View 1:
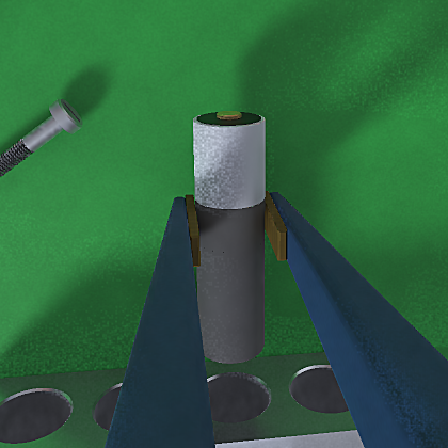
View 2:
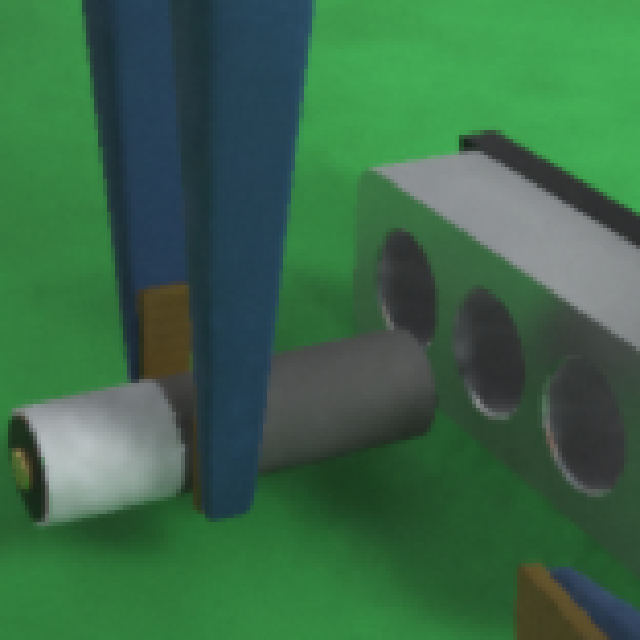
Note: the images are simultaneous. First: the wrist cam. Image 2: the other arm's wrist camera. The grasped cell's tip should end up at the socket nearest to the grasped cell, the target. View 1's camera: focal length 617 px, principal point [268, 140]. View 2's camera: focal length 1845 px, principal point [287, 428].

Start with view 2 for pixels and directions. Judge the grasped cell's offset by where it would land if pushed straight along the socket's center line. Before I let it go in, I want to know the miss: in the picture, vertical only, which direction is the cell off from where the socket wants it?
Down
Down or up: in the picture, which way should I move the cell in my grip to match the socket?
up
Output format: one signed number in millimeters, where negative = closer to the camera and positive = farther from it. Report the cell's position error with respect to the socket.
1.2
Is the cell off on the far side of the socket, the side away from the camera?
Yes
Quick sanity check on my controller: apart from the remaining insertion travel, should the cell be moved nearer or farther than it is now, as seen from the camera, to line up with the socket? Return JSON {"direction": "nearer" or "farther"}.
{"direction": "nearer"}
